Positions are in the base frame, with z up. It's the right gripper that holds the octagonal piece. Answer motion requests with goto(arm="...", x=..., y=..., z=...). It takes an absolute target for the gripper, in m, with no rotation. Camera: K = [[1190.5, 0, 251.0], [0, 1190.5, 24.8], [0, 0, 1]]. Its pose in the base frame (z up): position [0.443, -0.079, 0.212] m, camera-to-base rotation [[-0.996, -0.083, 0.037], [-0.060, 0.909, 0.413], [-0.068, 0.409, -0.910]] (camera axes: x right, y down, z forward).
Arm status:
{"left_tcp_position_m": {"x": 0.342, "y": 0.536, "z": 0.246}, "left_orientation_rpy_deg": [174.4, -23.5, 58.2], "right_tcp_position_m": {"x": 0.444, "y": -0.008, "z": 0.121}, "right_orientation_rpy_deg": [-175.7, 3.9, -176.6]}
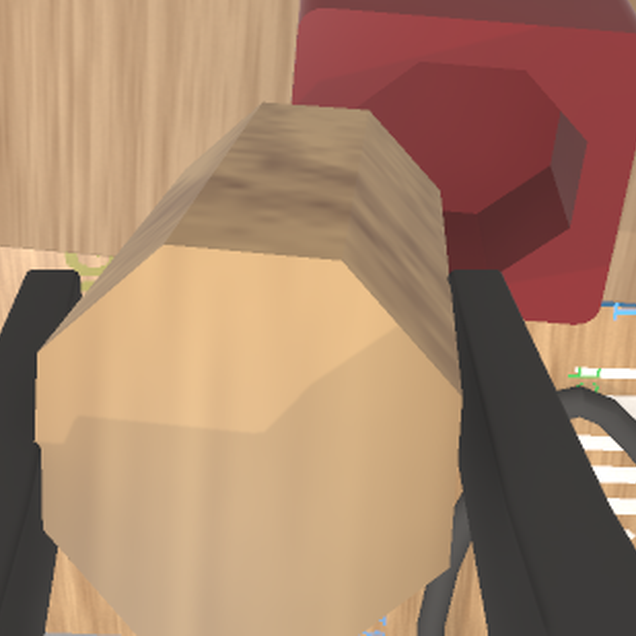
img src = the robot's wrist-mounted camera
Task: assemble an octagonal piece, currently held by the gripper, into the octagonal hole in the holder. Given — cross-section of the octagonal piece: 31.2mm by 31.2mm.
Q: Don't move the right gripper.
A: goto(arm="right", x=0.444, y=-0.008, z=0.121)
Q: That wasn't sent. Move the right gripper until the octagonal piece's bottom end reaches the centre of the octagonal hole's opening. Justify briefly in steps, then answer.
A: Now at {"x": 0.444, "y": -0.008, "z": 0.121}
Move by {"x": -0.019, "y": -0.003, "z": -0.011}
x: 0.444 - 0.019 = 0.425
y: -0.008 - 0.003 = -0.011
z: 0.121 - 0.011 = 0.110
Answer: goto(arm="right", x=0.425, y=-0.011, z=0.110)
